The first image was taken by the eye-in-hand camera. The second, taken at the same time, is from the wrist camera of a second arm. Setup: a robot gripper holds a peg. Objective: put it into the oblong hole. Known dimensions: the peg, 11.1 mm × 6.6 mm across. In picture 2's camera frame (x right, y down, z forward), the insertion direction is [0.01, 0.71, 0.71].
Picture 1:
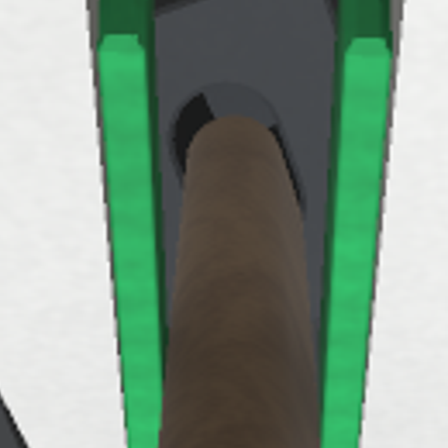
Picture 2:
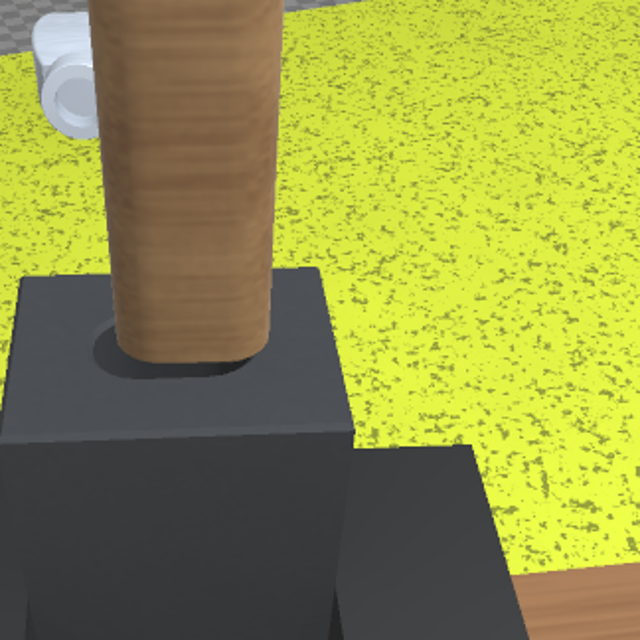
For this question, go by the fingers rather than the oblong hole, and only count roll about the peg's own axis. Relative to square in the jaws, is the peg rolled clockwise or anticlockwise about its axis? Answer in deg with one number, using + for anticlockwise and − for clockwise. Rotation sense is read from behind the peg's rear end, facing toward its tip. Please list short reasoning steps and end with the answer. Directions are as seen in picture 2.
Across its tip, its midline runs from (126, 341) to (259, 339)
Square in the fingers, that would run from (130, 328) to (257, 352)
So it's rolled about 18° anticlockwise
=> 18
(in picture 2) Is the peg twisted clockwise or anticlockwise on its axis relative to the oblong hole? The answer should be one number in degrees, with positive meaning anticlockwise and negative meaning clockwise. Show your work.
Across its tip, its midline runs from (126, 341) to (259, 339)
Matched to the oblong hole, that would run from (126, 342) to (259, 338)
So it's rolled about 2° clockwise
=> -2
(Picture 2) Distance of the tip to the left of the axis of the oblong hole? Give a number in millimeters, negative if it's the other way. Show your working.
Tip at (192, 340), oblong hole at (172, 343)
Gap along the axis ≈ 0.2 mm
Pushed straight in, it lands at (192, 342)
Its miss has a component of 20.1 px to the right
Scale that way ≈ 13.62 px/mm
Offset = 20.1 / 13.62 = 1.5 mm
=> -1.5
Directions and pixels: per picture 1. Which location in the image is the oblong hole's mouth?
(237, 172)
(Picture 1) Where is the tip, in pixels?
(245, 192)
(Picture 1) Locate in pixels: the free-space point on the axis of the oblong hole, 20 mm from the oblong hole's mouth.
(236, 250)
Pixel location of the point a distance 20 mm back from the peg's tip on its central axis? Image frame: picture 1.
(244, 273)
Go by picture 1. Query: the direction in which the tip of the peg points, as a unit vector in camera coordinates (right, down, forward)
[-0.03, -0.42, 0.91]
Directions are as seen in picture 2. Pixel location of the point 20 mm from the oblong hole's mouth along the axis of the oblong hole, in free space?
(162, 74)
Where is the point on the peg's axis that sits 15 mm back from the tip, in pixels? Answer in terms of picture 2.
(188, 149)
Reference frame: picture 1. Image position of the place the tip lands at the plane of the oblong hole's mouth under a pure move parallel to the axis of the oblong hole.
(245, 192)
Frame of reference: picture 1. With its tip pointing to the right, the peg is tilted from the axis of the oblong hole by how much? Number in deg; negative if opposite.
0
